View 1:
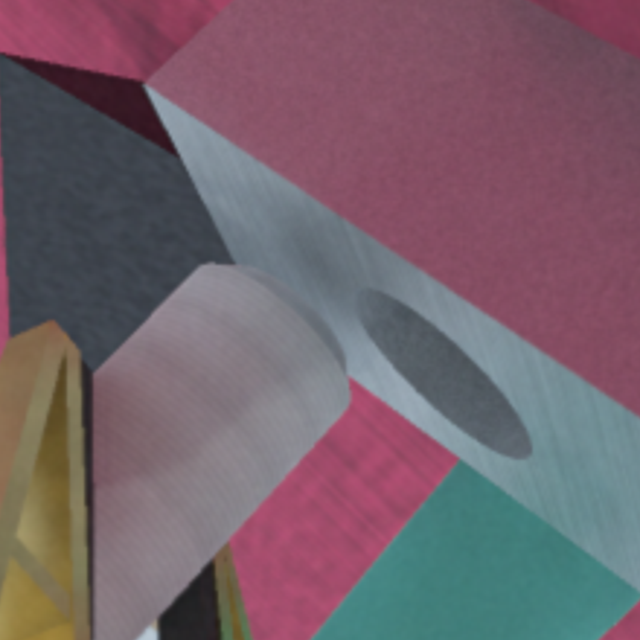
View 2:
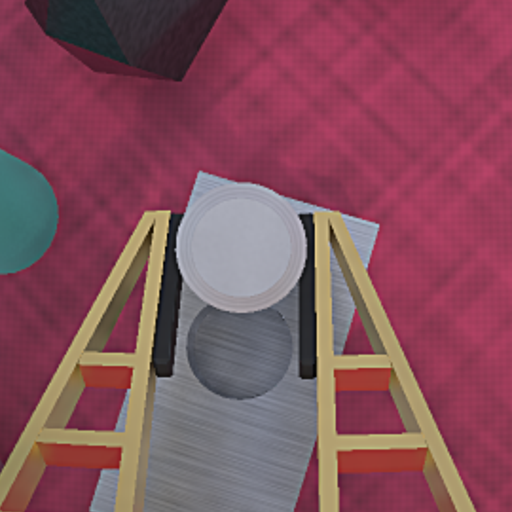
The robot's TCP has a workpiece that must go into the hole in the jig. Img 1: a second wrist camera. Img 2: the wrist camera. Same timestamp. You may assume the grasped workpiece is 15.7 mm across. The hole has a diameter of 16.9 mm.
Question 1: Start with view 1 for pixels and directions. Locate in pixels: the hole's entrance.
(440,374)

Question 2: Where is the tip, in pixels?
(287,321)

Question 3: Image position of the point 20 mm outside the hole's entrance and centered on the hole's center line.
(244,574)

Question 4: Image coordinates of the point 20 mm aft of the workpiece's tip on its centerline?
(114,505)

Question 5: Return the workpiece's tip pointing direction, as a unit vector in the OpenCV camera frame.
[0.67, -0.66, 0.34]

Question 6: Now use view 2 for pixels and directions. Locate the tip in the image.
(240,246)

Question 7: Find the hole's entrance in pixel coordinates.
(239,347)

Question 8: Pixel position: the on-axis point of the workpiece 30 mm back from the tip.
(241,247)

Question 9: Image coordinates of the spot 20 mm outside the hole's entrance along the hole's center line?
(230,344)

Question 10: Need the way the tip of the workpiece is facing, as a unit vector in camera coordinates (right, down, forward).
[-0.07, 0.20, 0.98]

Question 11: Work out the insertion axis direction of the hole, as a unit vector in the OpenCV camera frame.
[0.00, 0.32, 0.95]

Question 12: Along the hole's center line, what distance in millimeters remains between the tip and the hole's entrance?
2.4 mm

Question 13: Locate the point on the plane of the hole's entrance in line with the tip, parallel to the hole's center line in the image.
(241,248)

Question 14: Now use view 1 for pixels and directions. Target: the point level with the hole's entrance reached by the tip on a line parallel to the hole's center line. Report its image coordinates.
(308,300)

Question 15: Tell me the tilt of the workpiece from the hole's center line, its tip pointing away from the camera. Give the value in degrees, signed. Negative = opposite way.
7.8

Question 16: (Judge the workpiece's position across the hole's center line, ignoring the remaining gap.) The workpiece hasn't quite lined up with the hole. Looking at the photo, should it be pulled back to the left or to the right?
It should be pulled back to the right.

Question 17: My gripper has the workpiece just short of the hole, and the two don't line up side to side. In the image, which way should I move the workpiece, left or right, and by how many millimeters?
Right, 10.7 mm

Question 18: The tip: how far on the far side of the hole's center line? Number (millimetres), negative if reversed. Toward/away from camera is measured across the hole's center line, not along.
11.7
